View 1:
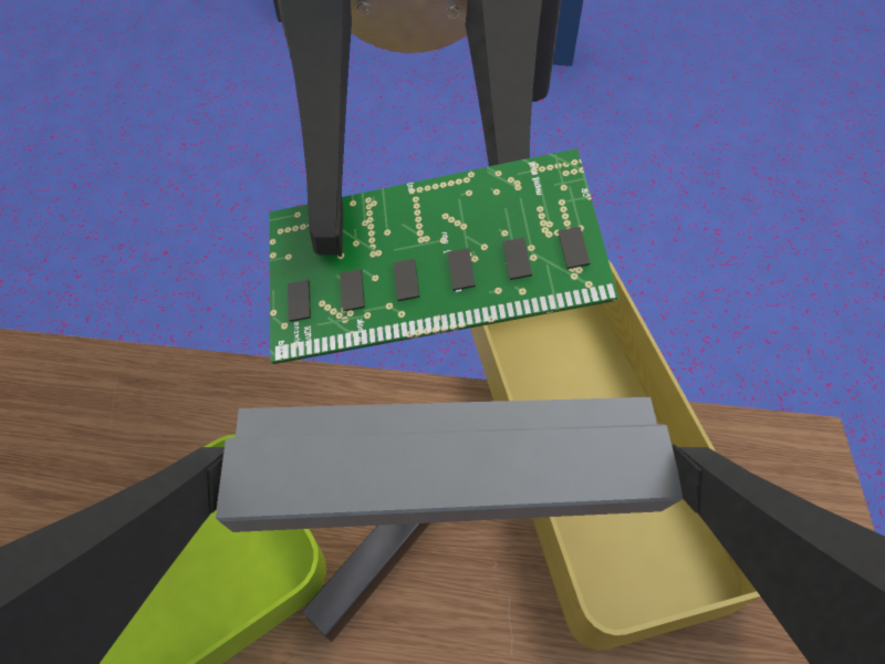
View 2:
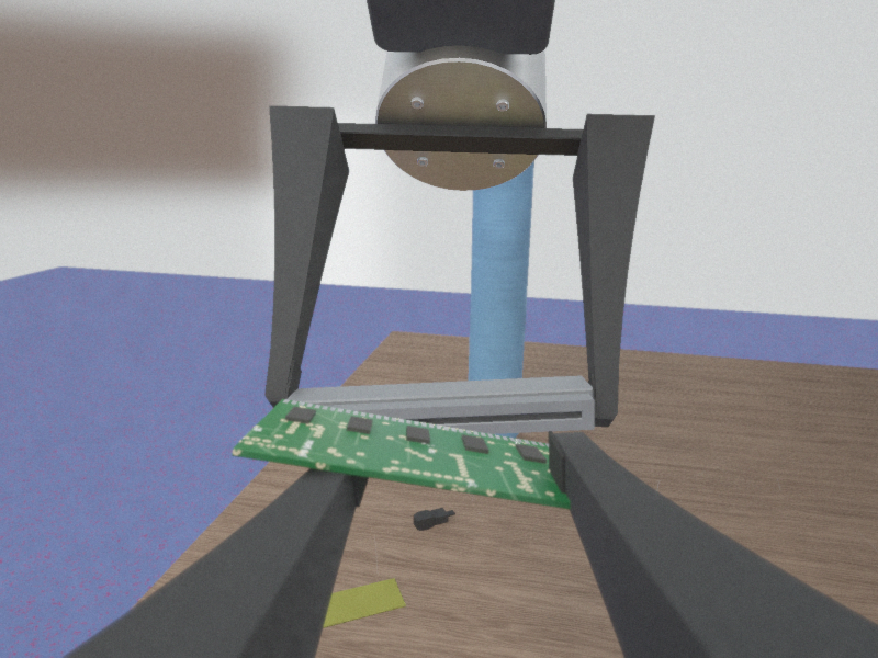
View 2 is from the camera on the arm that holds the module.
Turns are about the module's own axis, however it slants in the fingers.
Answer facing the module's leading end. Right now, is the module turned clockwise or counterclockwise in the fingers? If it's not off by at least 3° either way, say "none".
counterclockwise

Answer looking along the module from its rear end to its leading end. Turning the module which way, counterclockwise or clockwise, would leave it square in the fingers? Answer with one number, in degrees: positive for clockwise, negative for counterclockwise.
-13

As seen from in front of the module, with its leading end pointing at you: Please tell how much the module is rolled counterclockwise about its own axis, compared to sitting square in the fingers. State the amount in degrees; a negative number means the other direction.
13

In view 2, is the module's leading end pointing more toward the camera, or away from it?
away

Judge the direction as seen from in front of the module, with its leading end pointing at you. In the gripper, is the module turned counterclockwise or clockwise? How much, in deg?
13° counterclockwise
